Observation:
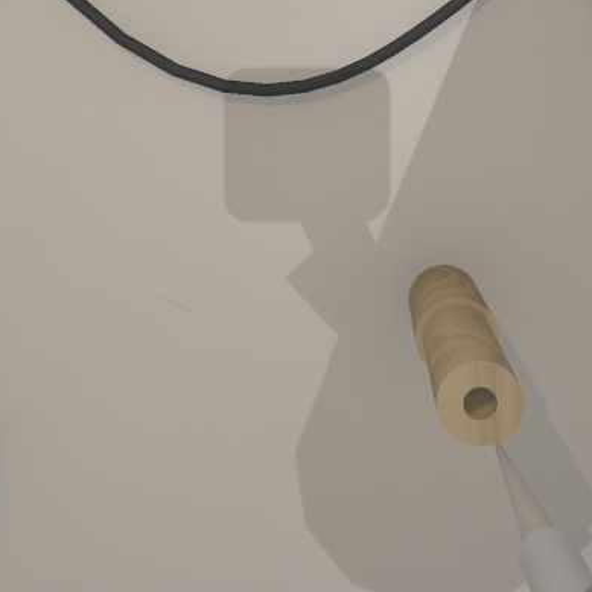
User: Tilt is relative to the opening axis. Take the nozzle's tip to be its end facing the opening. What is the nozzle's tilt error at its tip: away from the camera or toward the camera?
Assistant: The tip is off by 4° away from the camera.
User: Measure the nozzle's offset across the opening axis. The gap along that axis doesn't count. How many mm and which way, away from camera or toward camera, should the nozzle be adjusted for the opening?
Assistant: 9.7 mm toward the camera.
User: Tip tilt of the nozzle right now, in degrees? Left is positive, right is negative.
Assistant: +3°
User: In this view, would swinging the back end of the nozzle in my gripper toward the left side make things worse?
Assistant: No
